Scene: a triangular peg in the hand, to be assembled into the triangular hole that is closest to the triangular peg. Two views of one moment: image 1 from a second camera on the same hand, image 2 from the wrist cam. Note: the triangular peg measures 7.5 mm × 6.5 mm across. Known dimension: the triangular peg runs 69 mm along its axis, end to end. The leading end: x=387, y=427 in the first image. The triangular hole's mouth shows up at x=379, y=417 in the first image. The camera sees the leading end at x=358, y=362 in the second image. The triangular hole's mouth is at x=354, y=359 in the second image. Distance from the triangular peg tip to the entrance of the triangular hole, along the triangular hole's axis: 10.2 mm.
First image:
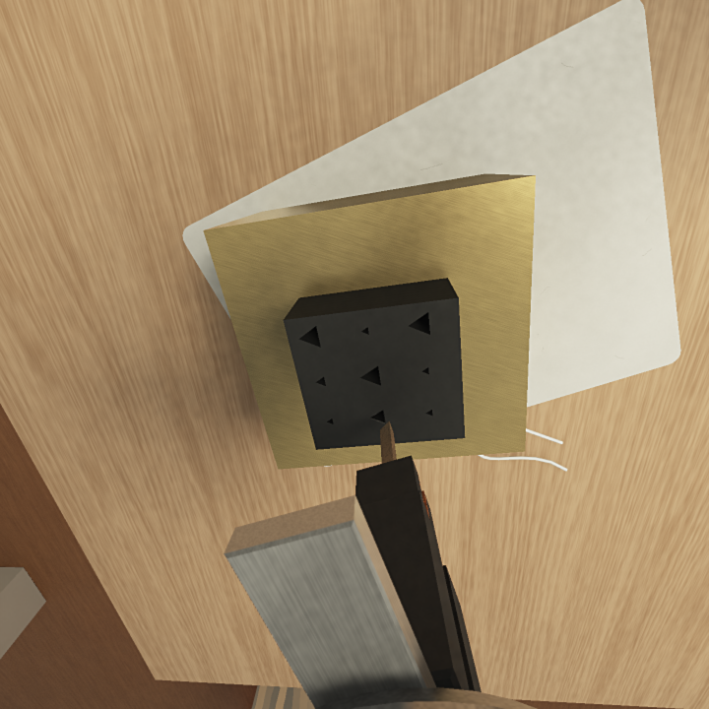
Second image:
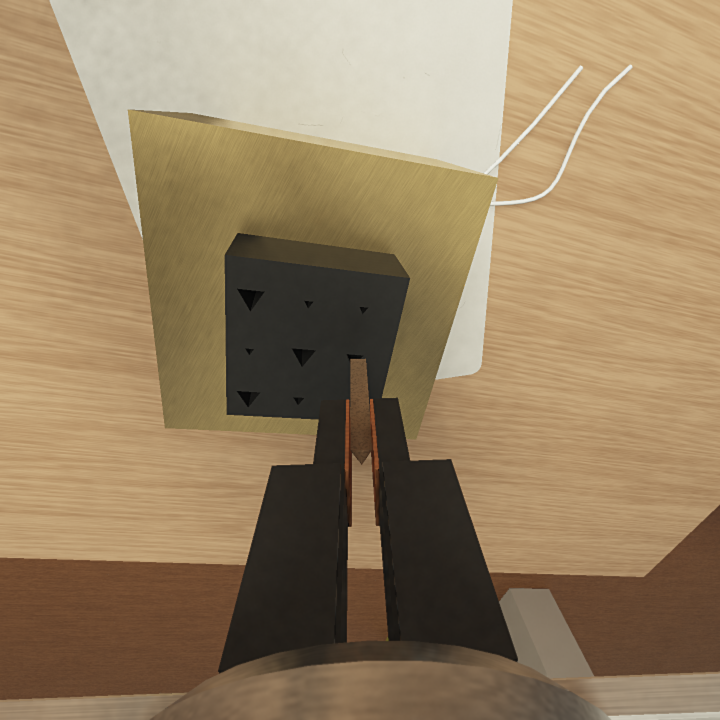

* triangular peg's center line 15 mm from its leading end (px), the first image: x=388, y=442
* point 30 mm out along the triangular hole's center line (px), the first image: x=378, y=451
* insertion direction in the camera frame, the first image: [0.08, -0.44, 0.89]
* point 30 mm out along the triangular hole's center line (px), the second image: x=361, y=393
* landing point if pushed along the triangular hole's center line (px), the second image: x=356, y=352
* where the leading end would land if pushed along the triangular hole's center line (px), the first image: x=387, y=416
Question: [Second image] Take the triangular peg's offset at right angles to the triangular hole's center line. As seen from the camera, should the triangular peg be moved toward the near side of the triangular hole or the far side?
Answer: far
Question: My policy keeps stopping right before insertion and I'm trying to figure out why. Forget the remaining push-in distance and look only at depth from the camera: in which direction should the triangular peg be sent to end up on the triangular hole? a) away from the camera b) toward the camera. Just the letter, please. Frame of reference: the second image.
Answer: a
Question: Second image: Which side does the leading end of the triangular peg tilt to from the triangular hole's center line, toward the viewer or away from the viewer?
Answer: away
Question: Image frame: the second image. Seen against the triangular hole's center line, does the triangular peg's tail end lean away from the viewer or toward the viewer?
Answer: toward
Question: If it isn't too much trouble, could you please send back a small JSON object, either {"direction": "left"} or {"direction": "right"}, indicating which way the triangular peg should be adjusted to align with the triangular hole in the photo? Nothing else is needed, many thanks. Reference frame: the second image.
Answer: {"direction": "left"}
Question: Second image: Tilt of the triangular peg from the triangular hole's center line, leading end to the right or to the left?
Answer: right
